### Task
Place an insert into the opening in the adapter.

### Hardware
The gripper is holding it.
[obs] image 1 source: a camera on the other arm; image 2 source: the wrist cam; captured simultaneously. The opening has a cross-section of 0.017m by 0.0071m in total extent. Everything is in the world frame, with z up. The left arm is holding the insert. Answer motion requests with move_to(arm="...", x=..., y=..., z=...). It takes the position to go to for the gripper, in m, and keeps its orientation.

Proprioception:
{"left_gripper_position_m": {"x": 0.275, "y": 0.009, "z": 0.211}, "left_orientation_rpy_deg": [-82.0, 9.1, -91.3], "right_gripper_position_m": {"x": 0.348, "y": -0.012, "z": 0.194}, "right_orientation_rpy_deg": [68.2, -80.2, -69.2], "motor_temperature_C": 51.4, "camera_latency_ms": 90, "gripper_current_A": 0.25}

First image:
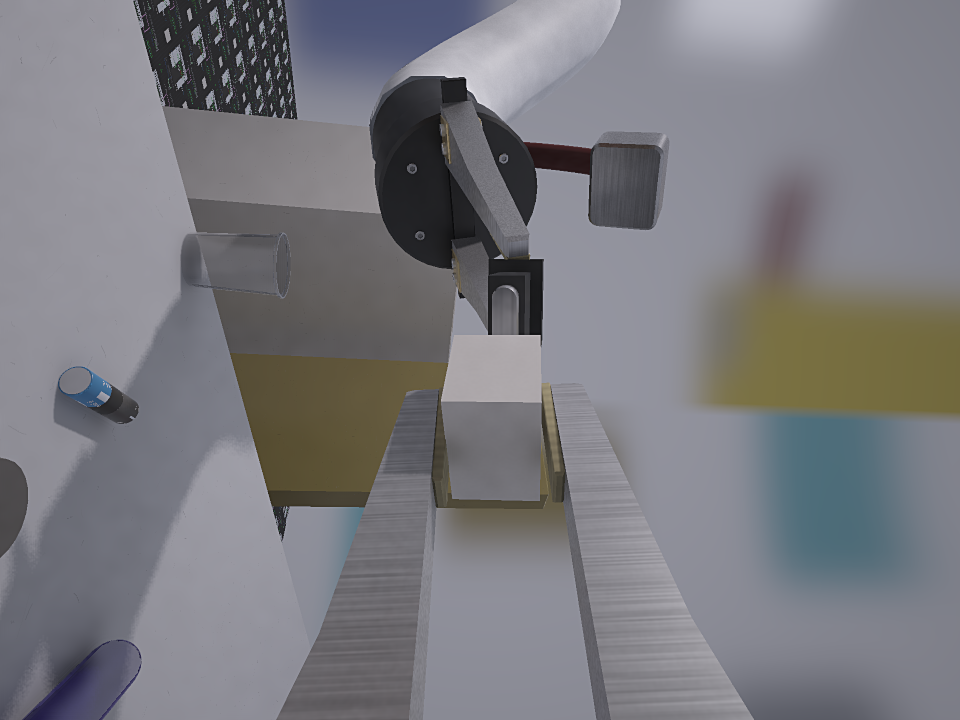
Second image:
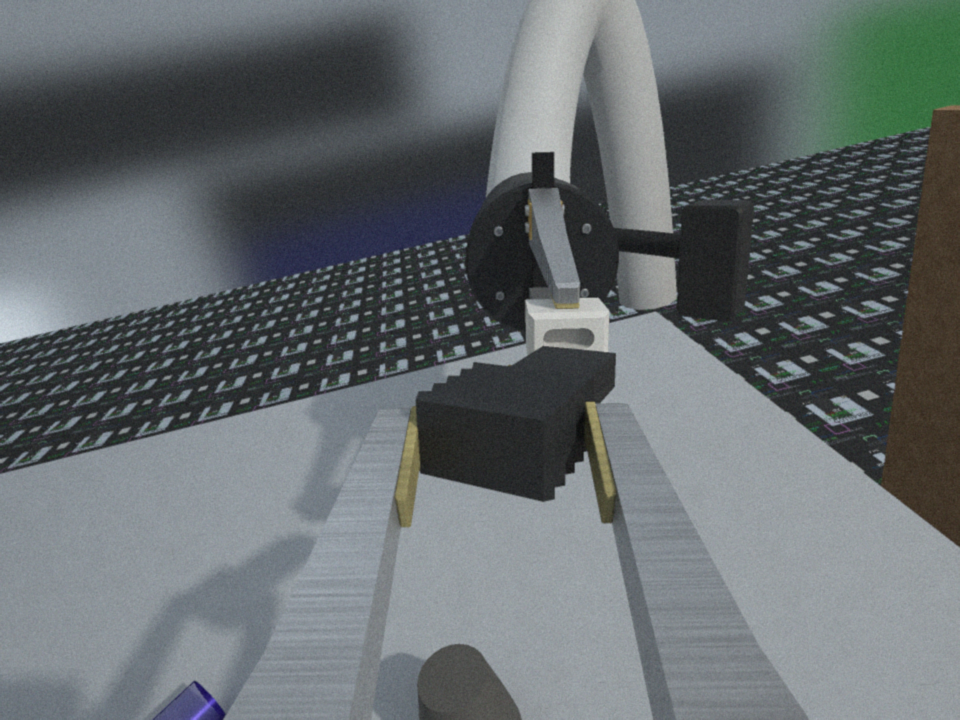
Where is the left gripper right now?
{"x": 0.275, "y": 0.009, "z": 0.211}
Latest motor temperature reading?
51.4 C
